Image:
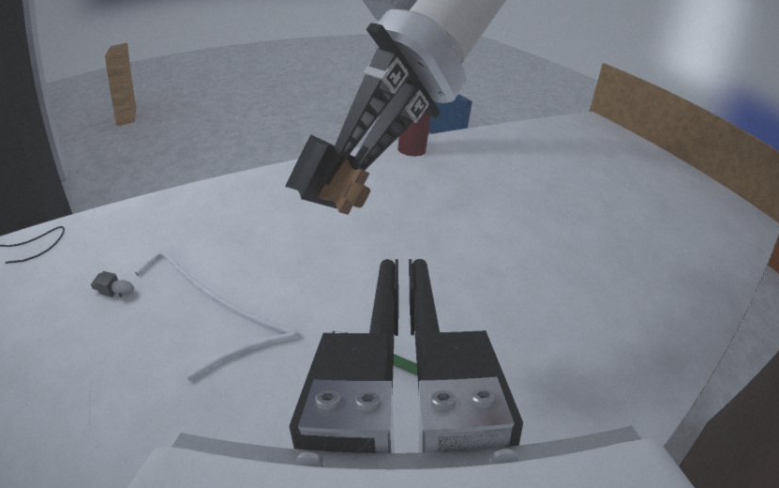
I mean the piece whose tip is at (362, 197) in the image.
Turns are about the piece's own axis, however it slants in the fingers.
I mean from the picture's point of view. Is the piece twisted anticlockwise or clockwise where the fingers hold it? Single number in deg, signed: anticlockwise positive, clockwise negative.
10
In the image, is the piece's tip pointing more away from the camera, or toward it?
Toward
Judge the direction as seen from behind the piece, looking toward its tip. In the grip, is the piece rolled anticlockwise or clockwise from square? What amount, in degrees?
10 deg clockwise
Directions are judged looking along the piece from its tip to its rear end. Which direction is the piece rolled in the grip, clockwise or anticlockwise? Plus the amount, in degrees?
10 deg anticlockwise
